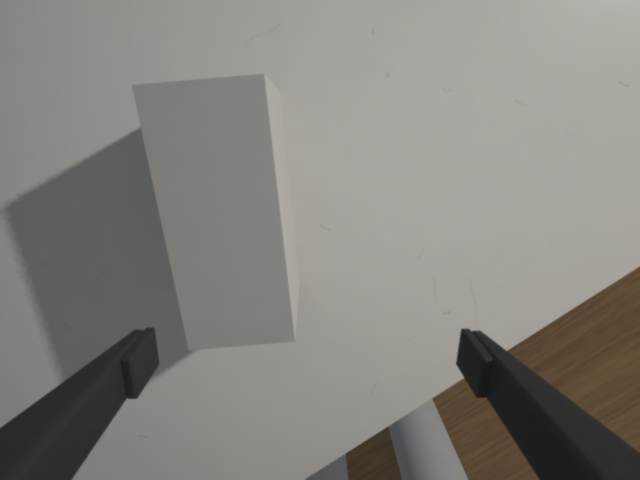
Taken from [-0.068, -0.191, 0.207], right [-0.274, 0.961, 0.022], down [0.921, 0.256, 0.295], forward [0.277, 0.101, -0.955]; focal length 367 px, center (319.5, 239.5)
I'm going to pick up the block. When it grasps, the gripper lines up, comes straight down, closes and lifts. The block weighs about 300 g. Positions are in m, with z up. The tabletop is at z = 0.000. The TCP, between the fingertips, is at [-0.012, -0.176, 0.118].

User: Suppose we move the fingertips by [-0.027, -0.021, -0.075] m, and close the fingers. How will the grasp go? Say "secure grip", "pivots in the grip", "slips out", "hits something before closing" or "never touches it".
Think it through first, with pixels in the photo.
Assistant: Open fingertips: [187, 186] and [374, 189]
Their height above the table: 0.043 m
Way in: a finger hits the block at [165, 209].
Answer: hits something before closing

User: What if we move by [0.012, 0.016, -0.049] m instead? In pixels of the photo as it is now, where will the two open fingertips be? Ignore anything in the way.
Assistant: [239, 310] and [437, 311]
